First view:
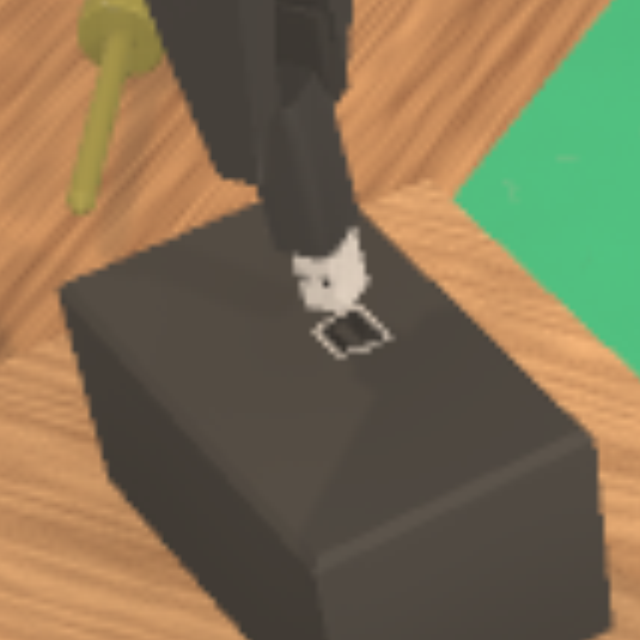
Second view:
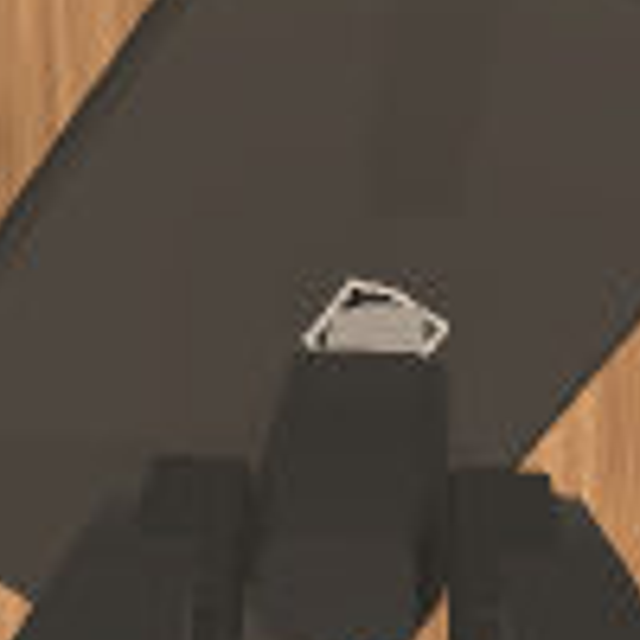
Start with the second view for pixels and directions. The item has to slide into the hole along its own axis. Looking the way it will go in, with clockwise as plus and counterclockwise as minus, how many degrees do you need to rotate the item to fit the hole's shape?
+34°
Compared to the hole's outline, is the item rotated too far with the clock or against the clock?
against
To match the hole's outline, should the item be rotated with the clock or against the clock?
with
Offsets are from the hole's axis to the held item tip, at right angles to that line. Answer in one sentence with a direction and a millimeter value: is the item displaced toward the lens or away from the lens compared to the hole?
It is displaced 2.1 mm toward the lens.
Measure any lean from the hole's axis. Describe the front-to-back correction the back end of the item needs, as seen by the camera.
Leaning away from the camera
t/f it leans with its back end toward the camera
true
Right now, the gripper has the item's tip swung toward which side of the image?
Right
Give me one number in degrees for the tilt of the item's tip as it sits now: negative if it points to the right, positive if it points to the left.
-3°
